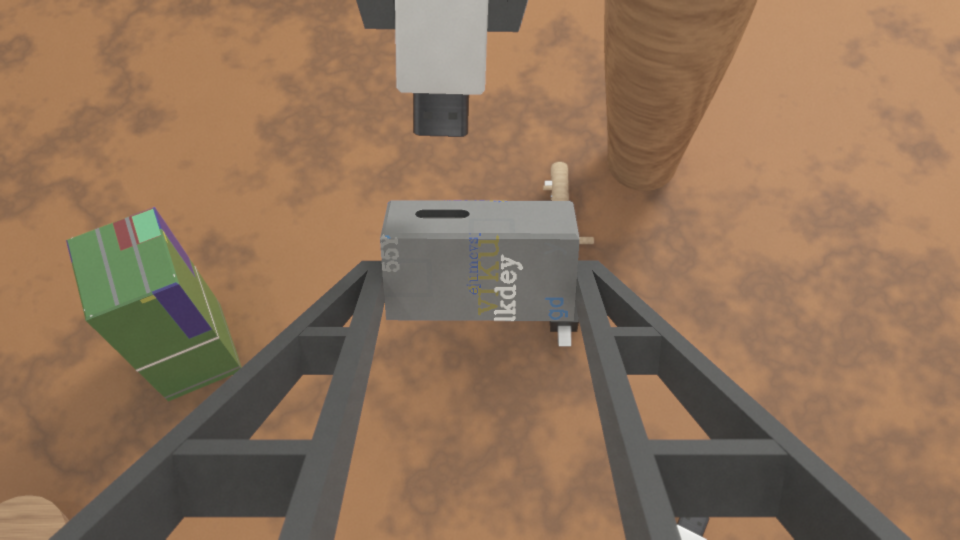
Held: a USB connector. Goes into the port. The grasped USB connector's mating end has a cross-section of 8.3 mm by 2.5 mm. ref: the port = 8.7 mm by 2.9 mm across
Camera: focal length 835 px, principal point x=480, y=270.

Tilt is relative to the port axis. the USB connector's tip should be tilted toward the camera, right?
no
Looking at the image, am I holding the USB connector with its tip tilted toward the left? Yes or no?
Yes
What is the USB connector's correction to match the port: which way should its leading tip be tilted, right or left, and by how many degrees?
Right, 2.2 degrees
